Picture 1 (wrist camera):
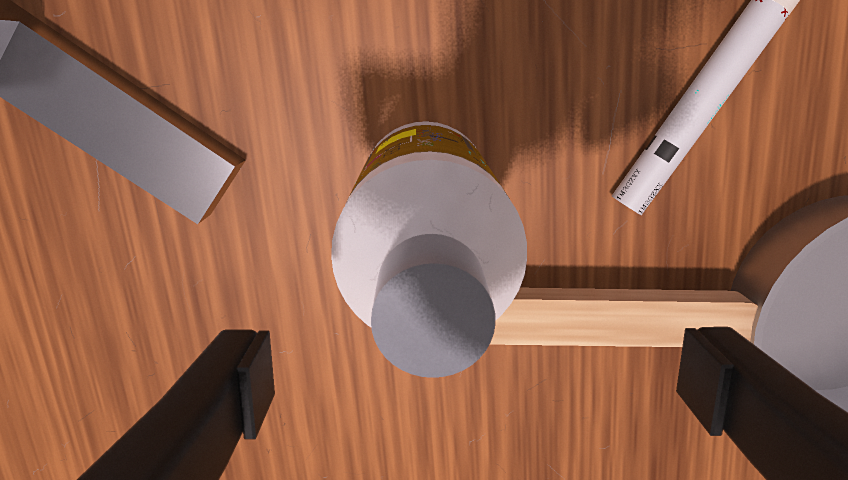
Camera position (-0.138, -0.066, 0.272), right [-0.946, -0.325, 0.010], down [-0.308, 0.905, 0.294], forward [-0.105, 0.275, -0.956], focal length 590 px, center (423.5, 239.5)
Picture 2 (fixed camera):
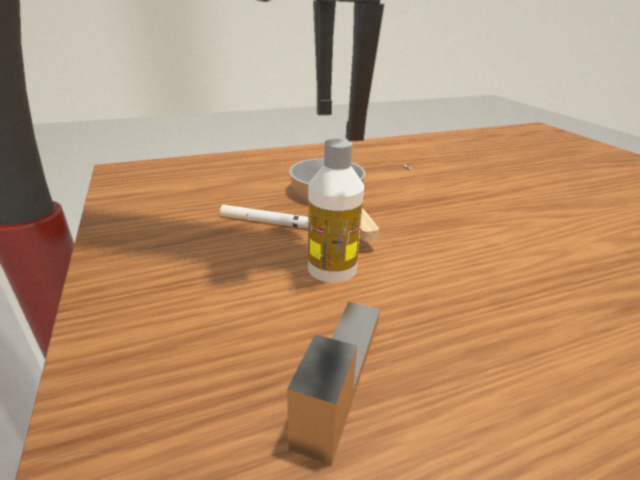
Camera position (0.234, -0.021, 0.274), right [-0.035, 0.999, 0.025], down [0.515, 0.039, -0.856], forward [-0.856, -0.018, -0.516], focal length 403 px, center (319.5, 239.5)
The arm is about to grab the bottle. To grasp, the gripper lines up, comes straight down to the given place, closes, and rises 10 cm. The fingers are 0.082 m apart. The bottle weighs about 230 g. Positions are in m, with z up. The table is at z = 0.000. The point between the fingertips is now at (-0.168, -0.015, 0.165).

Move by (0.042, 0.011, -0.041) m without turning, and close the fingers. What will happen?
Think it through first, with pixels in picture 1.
Open fingertips: (143, 276) and (452, 274)
Their height above the table: 0.124 m
Way in: a finger hits the bottle at (461, 287).
Answer: A finger hits the bottle on the way in.

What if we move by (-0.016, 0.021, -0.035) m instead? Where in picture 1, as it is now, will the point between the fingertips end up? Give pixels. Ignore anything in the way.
(493, 380)

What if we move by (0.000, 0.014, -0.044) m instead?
(445, 325)
